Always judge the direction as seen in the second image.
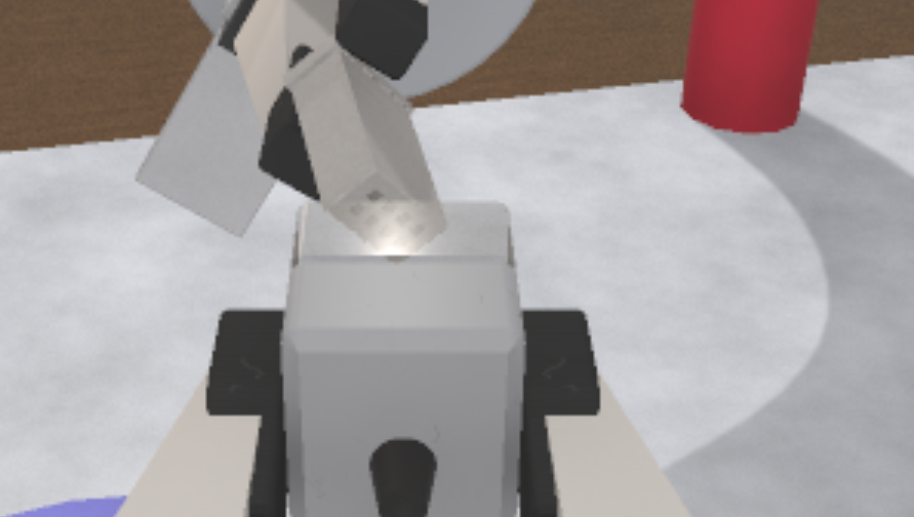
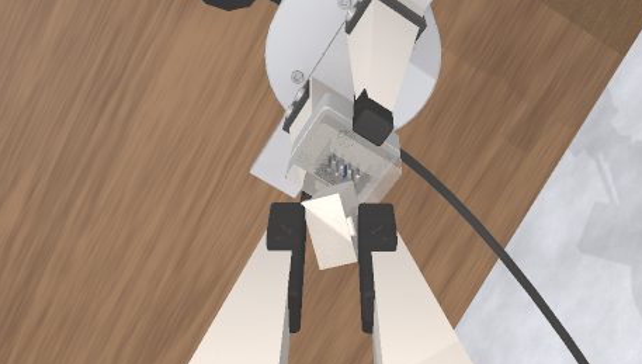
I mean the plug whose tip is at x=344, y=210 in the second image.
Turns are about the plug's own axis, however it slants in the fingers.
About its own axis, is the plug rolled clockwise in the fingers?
No
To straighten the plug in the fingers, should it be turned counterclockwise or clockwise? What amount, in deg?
16° clockwise
